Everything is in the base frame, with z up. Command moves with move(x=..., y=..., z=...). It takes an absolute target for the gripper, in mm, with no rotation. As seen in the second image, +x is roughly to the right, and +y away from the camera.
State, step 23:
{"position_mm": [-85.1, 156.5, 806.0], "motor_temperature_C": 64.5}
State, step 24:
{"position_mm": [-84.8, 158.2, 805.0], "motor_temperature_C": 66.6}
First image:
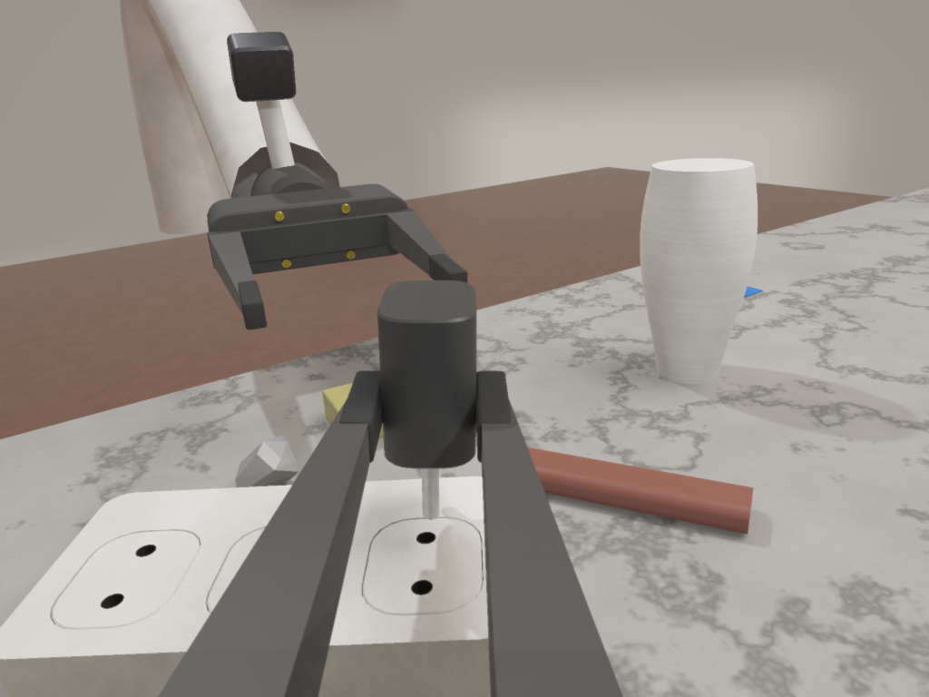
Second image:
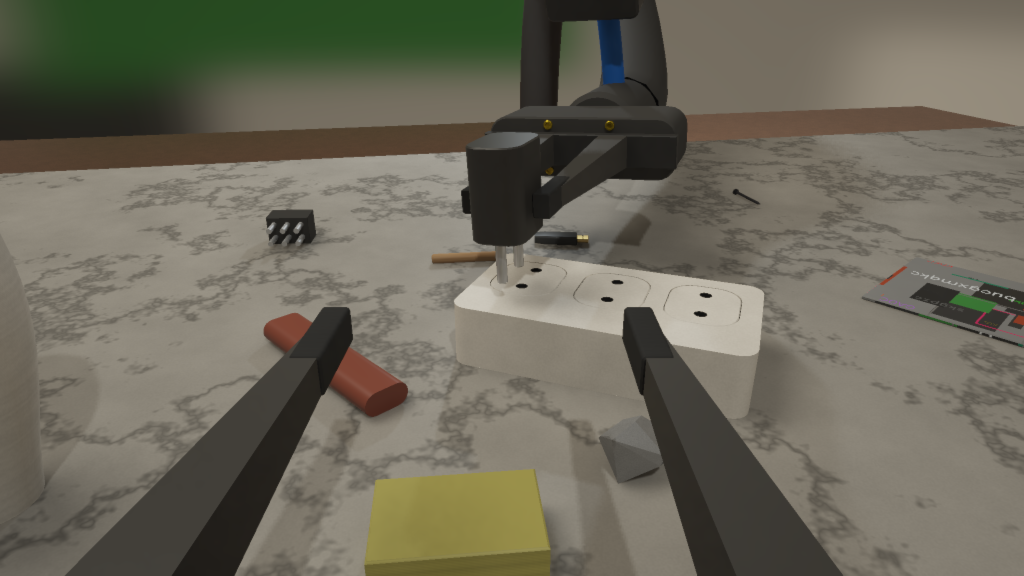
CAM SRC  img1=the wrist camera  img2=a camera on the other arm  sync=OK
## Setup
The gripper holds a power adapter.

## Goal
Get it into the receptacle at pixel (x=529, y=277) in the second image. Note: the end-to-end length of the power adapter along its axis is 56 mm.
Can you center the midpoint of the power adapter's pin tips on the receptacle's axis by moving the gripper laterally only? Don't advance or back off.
move(x=-76.7, y=173.3, z=805.0)
